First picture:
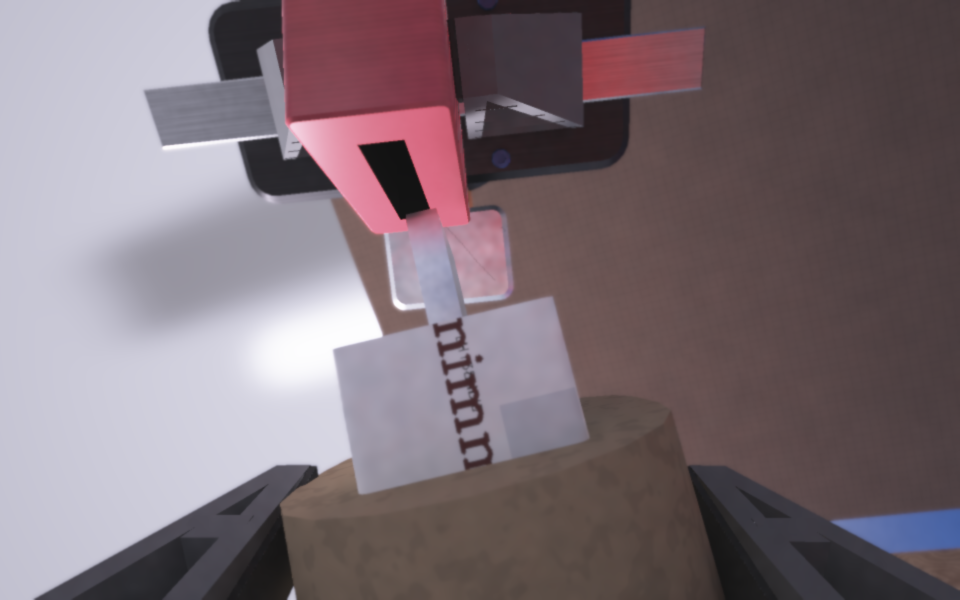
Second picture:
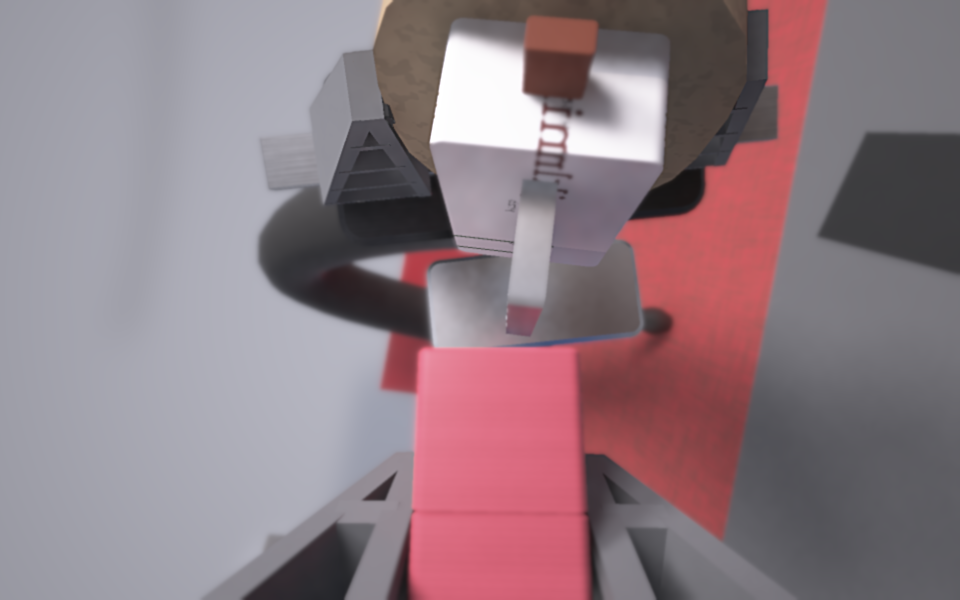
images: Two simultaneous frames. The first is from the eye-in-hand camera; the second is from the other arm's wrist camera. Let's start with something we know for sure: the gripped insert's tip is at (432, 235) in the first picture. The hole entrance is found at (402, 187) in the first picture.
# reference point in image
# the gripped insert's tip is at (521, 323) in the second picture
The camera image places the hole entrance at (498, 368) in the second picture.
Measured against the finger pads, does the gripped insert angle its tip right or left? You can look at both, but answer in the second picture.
left
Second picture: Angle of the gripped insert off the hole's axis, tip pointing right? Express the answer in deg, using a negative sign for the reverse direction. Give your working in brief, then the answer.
Tip at (521, 323)
30 mm back along its center line: (546, 110)
If it were straight, that would be at (517, 115)
The difference has a component of 28.3 px right
At about 7.19 px/mm, that's 28.3 / 7.19 = 3.9 mm
Its tail end leans asin(3.9 / 30) = 7° that way, so its tip points left
Final answer: -7
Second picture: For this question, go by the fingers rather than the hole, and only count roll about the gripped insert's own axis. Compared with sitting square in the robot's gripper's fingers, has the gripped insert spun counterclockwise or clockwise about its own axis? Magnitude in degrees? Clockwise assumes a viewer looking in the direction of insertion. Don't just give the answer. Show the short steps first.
Across its tip, its midline runs from (506, 321) to (535, 324)
Square in the fingers, that would run from (506, 321) to (535, 325)
So it's rolled about 1° clockwise
Final answer: clockwise, 1 deg
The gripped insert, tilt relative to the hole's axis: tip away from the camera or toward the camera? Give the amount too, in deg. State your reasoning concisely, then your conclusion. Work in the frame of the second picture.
Tip at (521, 323)
30 mm back along its center line: (546, 110)
If it were straight, that would be at (517, 115)
The difference has a component of 5.9 px toward the camera
At about 4.62 px/mm, that's 5.9 / 4.62 = 1.3 mm
Its tail end leans asin(1.3 / 30) = 2° that way, so its tip points away from the camera
Final answer: away, 2 deg
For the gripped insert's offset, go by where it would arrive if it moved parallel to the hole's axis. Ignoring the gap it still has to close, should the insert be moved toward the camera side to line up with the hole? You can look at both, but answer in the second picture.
No
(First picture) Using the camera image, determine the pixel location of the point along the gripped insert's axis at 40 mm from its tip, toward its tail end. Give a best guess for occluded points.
(500, 534)
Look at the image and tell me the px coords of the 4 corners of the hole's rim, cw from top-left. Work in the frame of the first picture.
(356, 144), (404, 139), (433, 216), (400, 219)
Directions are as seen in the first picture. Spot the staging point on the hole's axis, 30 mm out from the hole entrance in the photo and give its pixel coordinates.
(420, 426)
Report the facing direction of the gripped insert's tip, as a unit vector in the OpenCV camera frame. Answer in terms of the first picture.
[-0.23, -0.96, 0.13]
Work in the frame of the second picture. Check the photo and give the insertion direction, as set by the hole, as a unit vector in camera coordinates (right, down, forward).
[-0.01, 0.96, -0.26]
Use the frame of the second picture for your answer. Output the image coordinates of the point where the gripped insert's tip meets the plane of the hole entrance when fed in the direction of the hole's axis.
(521, 363)
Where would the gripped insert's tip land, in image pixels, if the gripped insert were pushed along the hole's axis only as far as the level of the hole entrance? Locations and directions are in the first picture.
(429, 200)
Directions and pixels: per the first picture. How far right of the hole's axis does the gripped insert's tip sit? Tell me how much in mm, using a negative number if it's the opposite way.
3.5
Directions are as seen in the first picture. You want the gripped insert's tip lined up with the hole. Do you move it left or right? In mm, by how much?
left, 3.5 mm
